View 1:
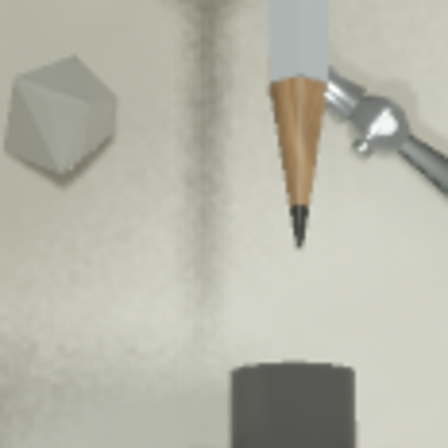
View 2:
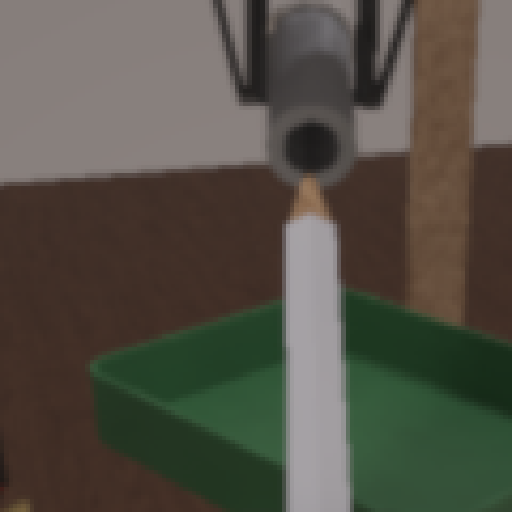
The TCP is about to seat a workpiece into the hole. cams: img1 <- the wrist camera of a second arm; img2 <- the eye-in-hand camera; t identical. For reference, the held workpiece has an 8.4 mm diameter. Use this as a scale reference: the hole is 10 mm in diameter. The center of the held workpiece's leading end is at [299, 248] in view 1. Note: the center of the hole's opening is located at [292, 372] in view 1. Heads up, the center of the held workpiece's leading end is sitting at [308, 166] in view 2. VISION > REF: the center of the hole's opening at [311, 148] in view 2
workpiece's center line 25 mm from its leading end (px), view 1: [298, 50]
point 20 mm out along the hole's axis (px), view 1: [291, 217]
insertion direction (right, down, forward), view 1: [0.01, 1.00, -0.07]
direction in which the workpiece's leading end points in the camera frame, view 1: [0.01, 1.00, -0.07]
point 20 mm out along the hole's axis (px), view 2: [313, 212]
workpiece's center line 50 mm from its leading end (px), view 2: [314, 365]
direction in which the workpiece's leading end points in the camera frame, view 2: [-0.03, -0.75, 0.67]
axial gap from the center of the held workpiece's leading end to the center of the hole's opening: 14.6 mm
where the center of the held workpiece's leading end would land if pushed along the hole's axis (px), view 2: [307, 121]
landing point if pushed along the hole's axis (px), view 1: [300, 366]

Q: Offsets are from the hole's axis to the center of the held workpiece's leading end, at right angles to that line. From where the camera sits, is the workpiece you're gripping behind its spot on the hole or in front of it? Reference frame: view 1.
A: In front

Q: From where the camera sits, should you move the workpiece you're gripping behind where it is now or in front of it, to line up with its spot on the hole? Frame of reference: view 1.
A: Behind
